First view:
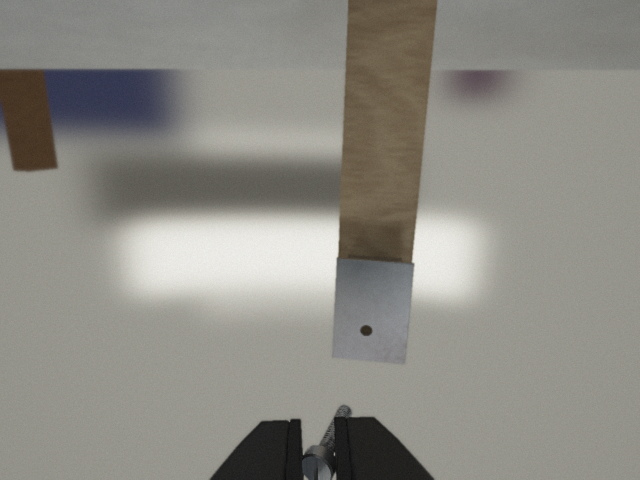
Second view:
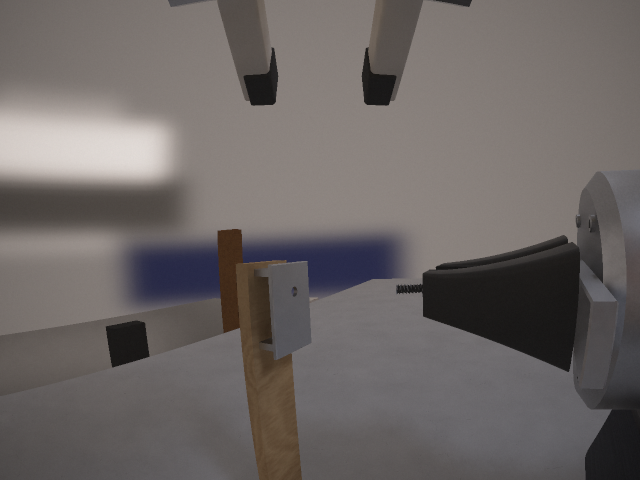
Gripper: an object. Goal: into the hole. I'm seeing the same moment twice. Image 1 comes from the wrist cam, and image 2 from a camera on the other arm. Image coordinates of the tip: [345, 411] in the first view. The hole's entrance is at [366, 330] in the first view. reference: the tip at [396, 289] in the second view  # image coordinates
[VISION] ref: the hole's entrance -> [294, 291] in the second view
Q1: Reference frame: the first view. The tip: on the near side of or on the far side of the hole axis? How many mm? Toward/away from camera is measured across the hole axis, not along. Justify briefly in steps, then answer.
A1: The first view: tip at [345, 411], hole at [366, 330]
The second view: tip at [396, 289], hole at [294, 291]
Let g be the gap along the axis, d the offset away from the first view's camera, and s the offset to the right in the first view
s ≈ -4.1 mm
In the first view it looks 20.4 mm out along the axis: 0.46 g + 0.89 d + 0.03 s = 20.4
In the second view it looks 37.0 mm out along the axis: 0.82 g - 0.08 d - 0.56 s = 37.0
Solving: g = 42.4 mm, d = 1.1 mm
Answer: 1.1 mm to the far side
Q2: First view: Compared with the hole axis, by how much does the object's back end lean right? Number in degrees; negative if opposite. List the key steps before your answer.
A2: Tip at [345, 411]
20 mm back along its center line: [316, 469]
If it were straight, that would be at [338, 473]
The difference has a component of 22.8 px left
At about 4.79 px/mm, that's 22.8 / 4.79 = 4.8 mm
Its back end leans asin(4.8 / 20) = 14° that way, so its tip points right
Answer: -14
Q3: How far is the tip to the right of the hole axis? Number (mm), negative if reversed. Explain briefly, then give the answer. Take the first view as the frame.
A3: Tip at [345, 411], hole at [366, 330]
Gap along the axis ≈ 42.2 mm
Pushed straight in, it lands at [354, 332]
Its miss has a component of 11.7 px left
Scale that way ≈ 2.87 px/mm
Offset = 11.7 / 2.87 = 4.1 mm
Answer: -4.1
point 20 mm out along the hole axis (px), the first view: [364, 361]
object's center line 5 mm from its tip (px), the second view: [409, 288]
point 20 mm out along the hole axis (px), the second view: [337, 293]
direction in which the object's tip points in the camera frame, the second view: [-0.96, 0.06, 0.28]
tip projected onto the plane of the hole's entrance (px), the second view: [299, 287]
